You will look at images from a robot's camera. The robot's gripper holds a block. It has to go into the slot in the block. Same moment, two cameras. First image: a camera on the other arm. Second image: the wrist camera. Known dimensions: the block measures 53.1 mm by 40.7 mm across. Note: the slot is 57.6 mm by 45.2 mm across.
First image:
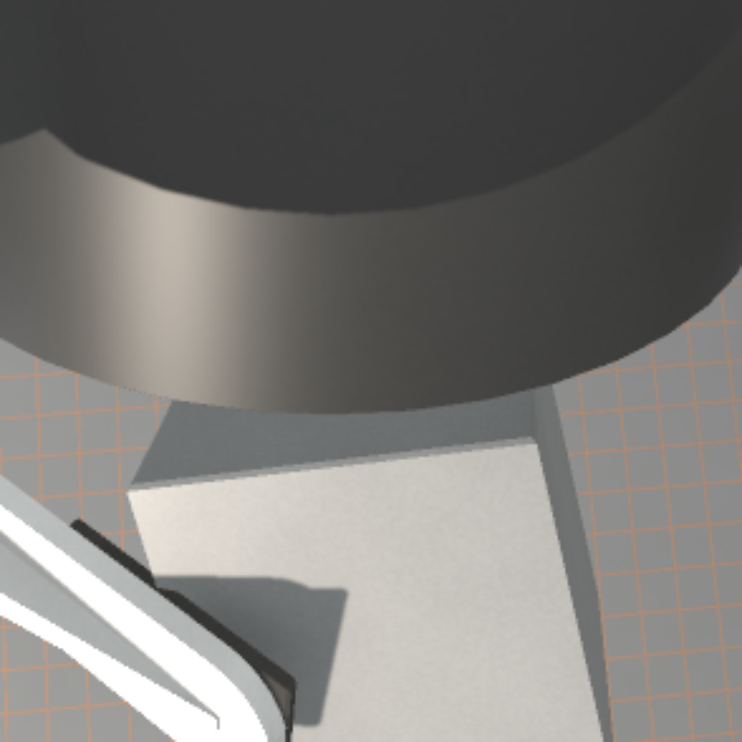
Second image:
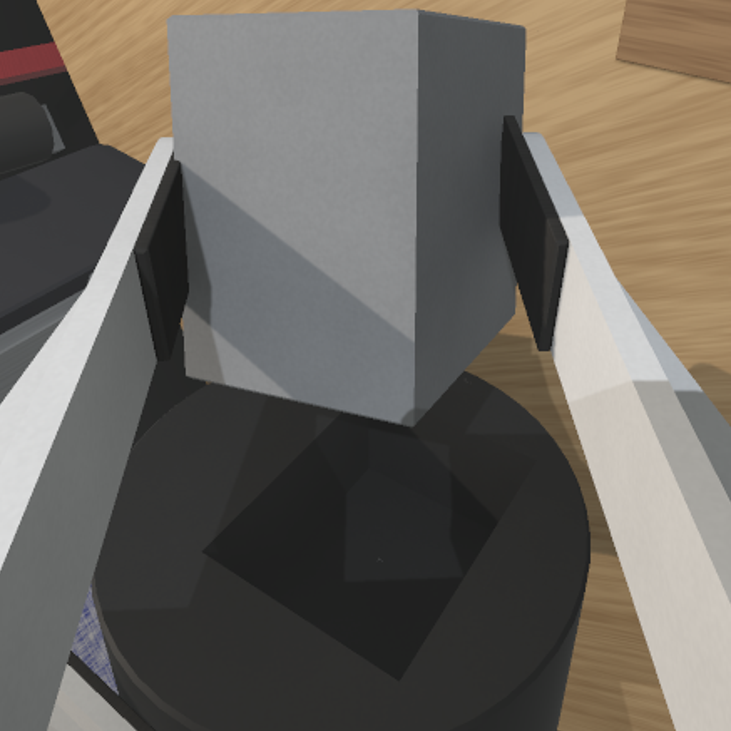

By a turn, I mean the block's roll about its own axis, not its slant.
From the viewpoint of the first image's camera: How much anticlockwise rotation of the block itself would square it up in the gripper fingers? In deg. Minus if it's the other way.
-27.7
